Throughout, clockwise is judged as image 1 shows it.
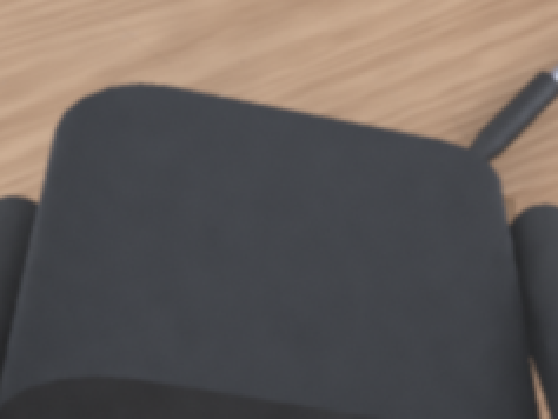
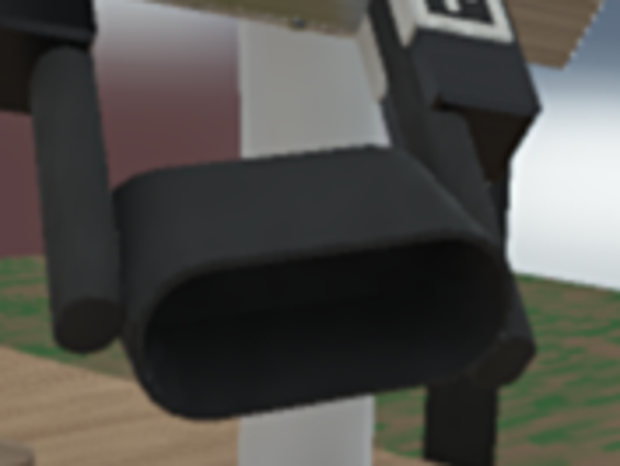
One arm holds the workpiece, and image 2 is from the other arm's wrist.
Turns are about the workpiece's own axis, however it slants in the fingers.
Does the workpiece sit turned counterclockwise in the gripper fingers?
no
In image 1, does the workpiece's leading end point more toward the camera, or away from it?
away
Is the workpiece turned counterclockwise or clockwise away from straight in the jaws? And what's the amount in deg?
clockwise, 15 deg
